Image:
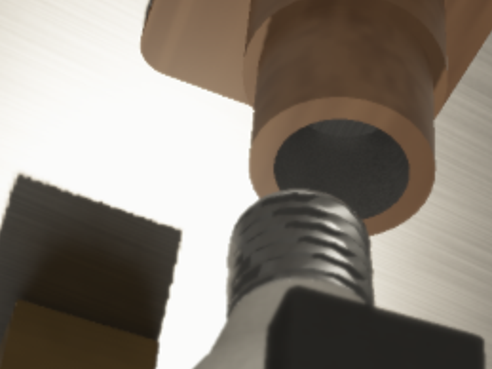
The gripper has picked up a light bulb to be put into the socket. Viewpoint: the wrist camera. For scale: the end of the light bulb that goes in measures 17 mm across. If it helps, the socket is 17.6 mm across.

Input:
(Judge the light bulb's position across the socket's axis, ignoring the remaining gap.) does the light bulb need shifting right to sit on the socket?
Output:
yes
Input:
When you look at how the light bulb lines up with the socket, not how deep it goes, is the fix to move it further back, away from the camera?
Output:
Yes
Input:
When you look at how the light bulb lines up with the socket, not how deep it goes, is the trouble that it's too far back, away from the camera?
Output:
No
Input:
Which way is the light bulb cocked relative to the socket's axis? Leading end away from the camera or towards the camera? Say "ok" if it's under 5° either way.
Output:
away
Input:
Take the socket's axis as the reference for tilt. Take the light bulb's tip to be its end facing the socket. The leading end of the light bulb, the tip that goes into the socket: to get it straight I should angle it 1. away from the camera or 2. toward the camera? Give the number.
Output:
2
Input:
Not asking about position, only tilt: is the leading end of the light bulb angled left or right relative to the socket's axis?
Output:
left
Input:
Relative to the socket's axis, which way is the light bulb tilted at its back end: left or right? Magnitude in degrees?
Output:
right, 3°
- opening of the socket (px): [341, 172]
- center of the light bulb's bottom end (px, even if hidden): [299, 245]
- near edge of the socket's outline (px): [345, 119]
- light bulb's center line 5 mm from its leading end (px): [299, 271]
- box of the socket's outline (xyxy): [273, 119, 409, 221]
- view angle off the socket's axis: 43°
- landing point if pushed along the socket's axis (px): [305, 145]
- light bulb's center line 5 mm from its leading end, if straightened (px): [297, 276]
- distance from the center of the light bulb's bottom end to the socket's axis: 6.3 mm
